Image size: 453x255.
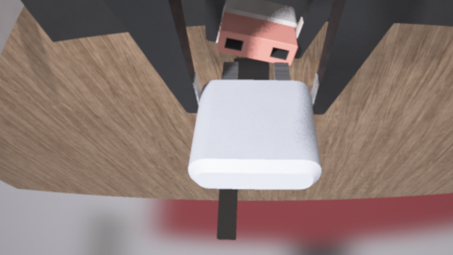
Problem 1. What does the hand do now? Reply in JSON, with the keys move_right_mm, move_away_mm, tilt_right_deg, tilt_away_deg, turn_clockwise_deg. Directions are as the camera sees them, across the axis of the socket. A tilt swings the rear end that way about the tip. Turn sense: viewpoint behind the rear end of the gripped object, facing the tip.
{"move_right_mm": 0.3, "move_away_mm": -0.3, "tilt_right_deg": 0, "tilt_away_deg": 0, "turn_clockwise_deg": 13}
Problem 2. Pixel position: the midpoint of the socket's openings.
[256, 49]
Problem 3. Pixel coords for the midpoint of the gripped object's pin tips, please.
[256, 64]
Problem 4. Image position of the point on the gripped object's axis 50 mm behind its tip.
[255, 152]
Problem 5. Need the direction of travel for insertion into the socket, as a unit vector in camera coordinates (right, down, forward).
[0.00, -0.72, 0.69]
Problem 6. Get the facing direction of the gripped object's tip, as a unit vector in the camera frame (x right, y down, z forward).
[0.00, -0.72, 0.69]
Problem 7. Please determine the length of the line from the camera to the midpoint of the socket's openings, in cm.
16.5 cm
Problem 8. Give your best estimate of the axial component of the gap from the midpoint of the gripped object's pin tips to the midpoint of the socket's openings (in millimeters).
12.2 mm
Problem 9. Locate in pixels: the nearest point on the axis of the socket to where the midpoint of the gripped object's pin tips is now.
[256, 64]
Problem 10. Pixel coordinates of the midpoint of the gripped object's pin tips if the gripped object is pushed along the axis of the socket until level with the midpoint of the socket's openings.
[256, 49]
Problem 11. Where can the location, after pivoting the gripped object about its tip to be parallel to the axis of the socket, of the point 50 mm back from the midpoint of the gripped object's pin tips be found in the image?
[255, 152]
